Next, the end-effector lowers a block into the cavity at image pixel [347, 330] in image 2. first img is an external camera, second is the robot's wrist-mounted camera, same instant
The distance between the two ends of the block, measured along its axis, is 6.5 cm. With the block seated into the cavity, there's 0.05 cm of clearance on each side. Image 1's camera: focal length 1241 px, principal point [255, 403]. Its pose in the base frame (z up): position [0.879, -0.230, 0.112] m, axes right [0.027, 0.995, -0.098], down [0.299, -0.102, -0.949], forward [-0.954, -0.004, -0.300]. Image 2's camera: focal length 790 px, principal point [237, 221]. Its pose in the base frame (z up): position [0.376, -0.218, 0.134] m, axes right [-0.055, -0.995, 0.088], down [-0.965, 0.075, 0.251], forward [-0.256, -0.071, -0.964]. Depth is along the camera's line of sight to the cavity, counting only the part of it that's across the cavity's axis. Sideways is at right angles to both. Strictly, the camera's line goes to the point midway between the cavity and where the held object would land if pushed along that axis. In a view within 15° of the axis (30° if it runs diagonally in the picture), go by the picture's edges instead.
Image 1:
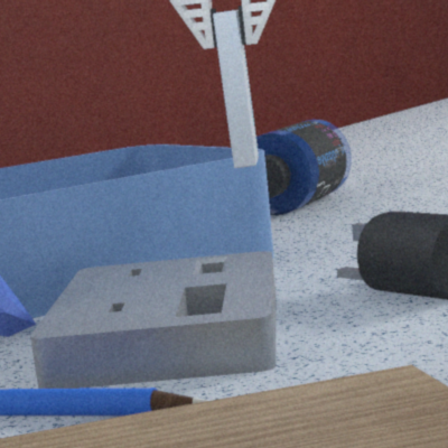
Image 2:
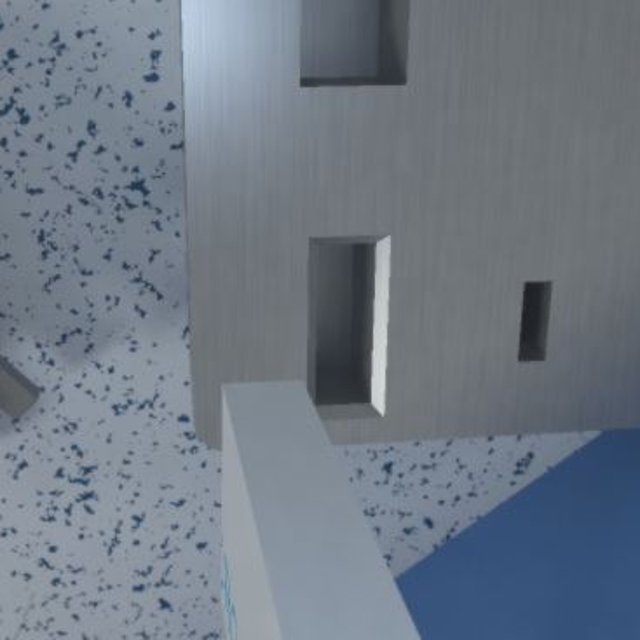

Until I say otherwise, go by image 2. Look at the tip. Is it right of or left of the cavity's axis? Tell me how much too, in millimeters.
left, 20 mm
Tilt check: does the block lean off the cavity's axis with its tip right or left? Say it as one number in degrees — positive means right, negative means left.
-2
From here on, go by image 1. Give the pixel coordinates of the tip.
[246, 162]
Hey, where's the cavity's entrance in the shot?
[210, 265]
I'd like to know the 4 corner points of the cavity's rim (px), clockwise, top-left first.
[201, 259], [223, 257], [220, 271], [197, 273]
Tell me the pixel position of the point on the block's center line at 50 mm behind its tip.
[231, 47]
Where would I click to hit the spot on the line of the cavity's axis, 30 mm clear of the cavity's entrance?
[203, 199]
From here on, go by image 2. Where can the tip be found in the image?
[259, 492]
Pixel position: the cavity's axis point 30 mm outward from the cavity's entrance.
[394, 411]
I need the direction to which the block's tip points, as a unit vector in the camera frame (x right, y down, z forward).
[-0.12, -0.25, 0.96]
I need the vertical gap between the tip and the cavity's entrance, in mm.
44 mm
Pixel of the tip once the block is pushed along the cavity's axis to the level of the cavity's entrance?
[231, 347]
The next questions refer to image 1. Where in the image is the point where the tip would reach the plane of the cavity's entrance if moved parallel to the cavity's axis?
[256, 260]
